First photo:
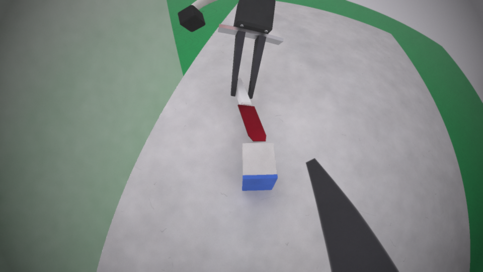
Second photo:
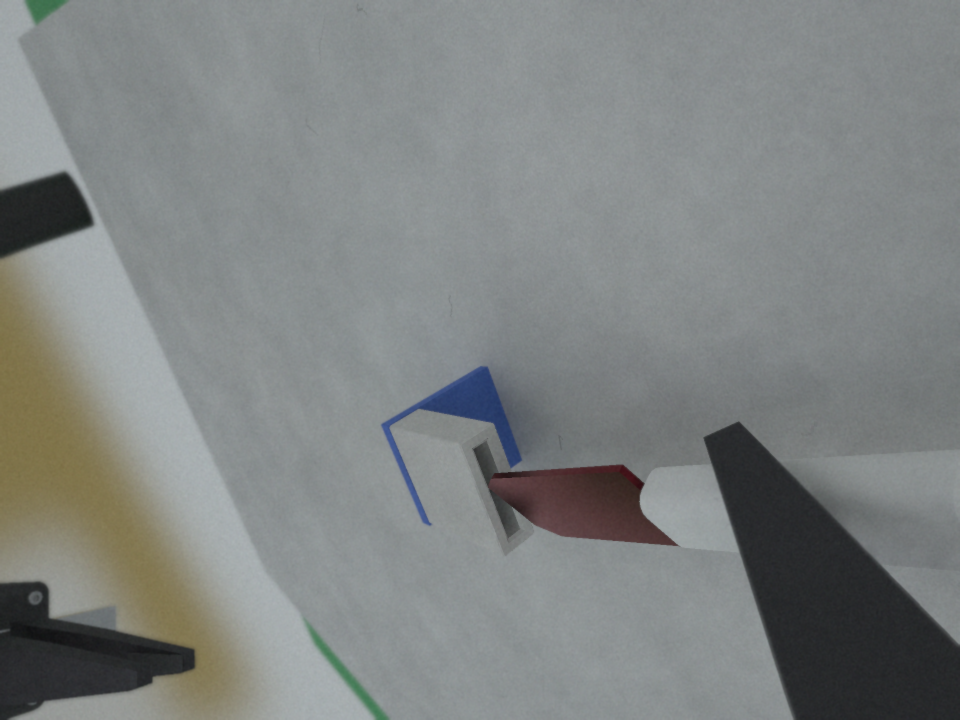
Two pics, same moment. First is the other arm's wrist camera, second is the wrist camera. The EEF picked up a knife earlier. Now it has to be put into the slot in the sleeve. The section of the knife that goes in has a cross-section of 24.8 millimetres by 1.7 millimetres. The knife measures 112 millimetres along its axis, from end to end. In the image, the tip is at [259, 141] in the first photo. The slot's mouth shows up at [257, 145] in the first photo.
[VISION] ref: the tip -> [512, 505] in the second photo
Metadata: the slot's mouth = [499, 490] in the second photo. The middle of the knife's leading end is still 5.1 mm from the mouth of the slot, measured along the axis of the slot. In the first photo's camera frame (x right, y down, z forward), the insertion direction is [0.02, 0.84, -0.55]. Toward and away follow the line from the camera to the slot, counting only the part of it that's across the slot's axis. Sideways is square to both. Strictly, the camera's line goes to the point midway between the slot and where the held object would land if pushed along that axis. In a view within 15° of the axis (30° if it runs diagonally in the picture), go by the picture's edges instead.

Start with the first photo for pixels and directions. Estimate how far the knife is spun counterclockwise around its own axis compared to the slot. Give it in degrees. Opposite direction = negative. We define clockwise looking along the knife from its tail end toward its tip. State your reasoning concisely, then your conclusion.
Across its tip, its midline runs from [253, 141] to [265, 141]
Matched to the slot, that would run from [252, 142] to [266, 139]
So it's rolled about 24° counterclockwise
Answer: 24
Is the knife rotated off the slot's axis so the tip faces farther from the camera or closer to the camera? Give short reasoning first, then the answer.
Tip at [259, 141]
50 mm back along its center line: [247, 109]
If it were straight, that would be at [256, 108]
The difference has a component of 1.0 px closer to the camera
At about 0.51 px/mm, that's 1.0 / 0.51 = 2.0 mm
Its tail end leans asin(2.0 / 50) = 2° that way, so its tip points farther from the camera
Answer: Farther
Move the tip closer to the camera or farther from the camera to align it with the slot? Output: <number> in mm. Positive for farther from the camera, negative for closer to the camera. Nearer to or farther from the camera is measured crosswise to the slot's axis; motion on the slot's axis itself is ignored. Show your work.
The first photo: tip at [259, 141], slot at [257, 145]
The second photo: tip at [512, 505], slot at [499, 490]
Let g be the gap along the axis, d the offset away from the first photo's camera, and s the offset to the right in the first photo
s ≈ 2.8 mm
In the first photo it looks 4.7 mm out along the axis: 0.86 g - 0.5 d = 4.7
In the second photo it looks 4.3 mm out along the axis: 0.63 g + 0.61 d + 0.49 s = 4.3
Solving: g = 5.2 mm, d = -0.5 mm
Answer: 0.5
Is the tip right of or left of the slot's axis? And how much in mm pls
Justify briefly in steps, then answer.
Tip at [259, 141], slot at [257, 145]
Gap along the axis ≈ 5.1 mm
Pushed straight in, it lands at [259, 145]
Its miss has a component of 2.4 px right
Scale that way ≈ 0.88 px/mm
Offset = 2.4 / 0.88 = 2.7 mm
Answer: Right, 2.7 mm
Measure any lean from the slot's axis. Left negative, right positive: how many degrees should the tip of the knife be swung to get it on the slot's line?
-14°
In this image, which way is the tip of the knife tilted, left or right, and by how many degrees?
Right, 14 degrees
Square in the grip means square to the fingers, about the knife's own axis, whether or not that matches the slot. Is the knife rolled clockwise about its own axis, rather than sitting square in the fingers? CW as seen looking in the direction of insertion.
No
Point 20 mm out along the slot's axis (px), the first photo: [256, 131]
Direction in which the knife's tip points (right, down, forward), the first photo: [0.26, 0.81, -0.52]
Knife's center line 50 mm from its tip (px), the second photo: [643, 507]
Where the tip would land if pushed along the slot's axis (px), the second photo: [500, 501]
